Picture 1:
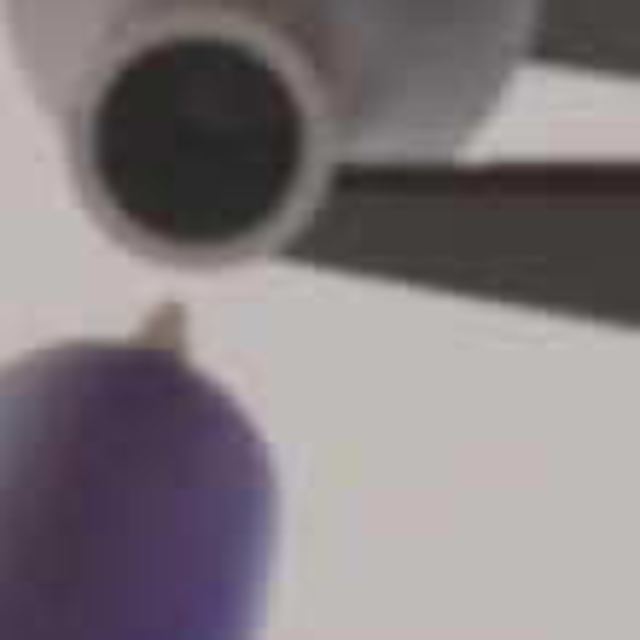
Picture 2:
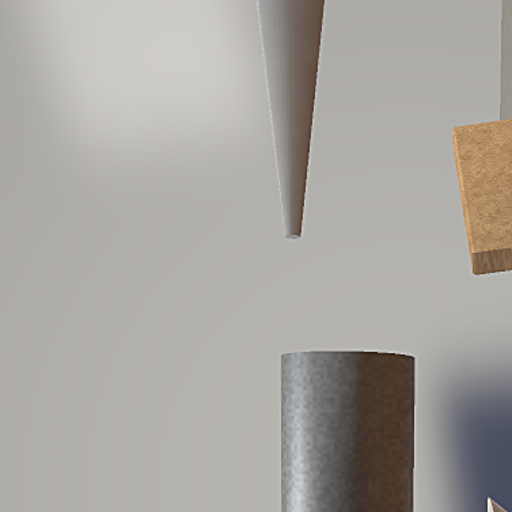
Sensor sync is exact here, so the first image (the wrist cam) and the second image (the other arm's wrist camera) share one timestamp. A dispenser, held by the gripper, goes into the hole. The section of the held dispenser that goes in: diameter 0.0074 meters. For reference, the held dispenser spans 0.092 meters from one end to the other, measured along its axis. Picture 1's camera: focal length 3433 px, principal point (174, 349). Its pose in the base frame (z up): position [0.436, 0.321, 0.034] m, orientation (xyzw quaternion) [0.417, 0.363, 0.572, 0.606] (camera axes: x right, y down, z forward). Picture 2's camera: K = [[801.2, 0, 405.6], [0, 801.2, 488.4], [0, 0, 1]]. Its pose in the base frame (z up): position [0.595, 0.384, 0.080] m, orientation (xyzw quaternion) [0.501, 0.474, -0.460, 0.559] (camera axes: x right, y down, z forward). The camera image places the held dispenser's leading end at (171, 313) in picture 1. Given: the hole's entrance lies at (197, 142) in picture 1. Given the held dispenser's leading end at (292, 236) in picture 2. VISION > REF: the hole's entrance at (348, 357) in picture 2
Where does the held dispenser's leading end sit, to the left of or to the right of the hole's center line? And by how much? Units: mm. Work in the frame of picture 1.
left, 0.2 mm
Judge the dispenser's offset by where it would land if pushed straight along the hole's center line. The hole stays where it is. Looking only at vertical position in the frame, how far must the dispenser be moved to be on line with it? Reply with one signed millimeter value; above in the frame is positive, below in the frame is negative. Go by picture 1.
+5.4 mm
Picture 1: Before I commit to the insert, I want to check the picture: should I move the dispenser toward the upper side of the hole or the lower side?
Move it toward the upper side in the picture.
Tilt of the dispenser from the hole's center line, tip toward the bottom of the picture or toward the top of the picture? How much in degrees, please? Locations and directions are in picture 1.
up, 1°
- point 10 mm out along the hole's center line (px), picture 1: (179, 187)
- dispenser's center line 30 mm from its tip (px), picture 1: (94, 532)
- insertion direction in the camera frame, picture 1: [0.09, -0.26, 0.96]
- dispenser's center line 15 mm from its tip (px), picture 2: (291, 73)
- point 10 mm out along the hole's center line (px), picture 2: (348, 250)
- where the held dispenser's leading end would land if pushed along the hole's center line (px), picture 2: (292, 357)
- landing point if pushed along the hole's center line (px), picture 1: (192, 253)
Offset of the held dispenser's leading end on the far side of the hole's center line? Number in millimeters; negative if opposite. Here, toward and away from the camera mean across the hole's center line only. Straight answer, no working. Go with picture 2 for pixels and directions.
1.2
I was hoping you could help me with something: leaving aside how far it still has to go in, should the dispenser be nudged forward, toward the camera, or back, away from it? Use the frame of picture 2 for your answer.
forward
